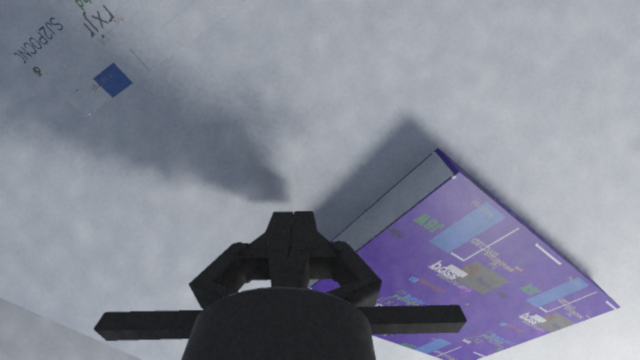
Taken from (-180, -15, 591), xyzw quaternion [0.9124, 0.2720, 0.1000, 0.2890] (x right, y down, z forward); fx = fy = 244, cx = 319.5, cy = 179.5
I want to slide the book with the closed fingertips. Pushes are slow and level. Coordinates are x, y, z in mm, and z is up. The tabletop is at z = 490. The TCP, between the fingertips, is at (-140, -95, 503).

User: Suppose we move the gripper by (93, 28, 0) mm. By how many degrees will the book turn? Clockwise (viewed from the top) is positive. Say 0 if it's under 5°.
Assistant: 18

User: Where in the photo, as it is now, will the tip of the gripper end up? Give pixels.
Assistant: (458, 254)

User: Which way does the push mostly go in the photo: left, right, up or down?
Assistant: right

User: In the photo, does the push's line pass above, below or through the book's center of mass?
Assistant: Above it
